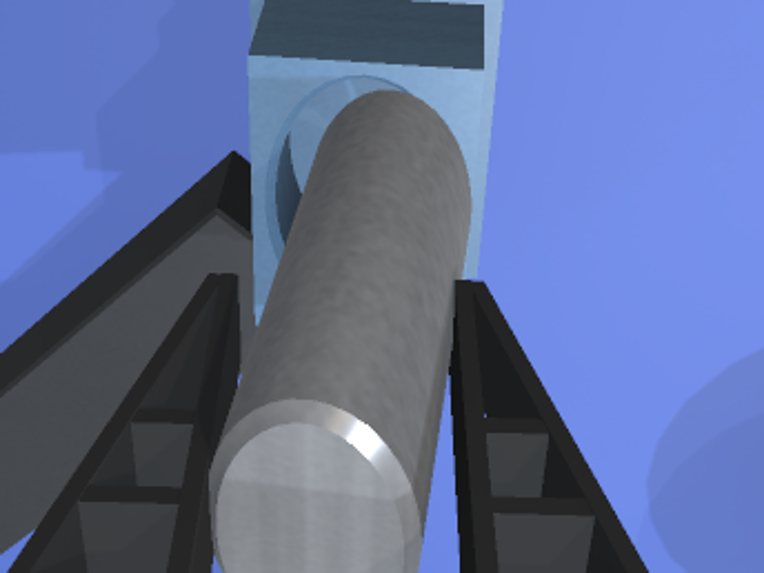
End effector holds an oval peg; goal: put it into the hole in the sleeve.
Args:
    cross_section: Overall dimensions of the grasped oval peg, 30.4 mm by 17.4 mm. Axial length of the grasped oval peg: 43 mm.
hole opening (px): [360, 207]
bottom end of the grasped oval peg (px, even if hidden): [391, 201]
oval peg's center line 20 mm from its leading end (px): [359, 335]
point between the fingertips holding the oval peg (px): [345, 319]
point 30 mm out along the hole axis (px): [331, 419]
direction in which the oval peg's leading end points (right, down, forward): [0.17, -0.53, 0.83]
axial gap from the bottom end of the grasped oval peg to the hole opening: 0.9 mm
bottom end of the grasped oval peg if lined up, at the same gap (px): [360, 212]
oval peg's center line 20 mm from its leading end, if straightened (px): [377, 333]
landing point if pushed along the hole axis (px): [391, 196]

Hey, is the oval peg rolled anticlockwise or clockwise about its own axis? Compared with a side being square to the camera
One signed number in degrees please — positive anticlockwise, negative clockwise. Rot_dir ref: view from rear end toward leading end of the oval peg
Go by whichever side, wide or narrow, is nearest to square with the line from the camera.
9

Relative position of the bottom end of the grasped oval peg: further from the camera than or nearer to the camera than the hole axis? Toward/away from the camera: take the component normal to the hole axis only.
nearer

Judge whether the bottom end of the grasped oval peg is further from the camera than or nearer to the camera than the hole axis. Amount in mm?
2.1 mm nearer

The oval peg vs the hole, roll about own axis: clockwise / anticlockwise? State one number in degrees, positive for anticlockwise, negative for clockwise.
0

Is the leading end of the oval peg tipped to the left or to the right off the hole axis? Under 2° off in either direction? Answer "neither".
right

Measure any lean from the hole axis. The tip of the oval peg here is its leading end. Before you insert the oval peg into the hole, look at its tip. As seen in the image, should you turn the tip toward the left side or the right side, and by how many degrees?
The left side, 5 degrees

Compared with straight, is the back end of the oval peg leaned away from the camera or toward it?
Away from the camera

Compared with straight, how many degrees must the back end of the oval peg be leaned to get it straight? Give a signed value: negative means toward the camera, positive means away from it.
-2°
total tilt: 5°
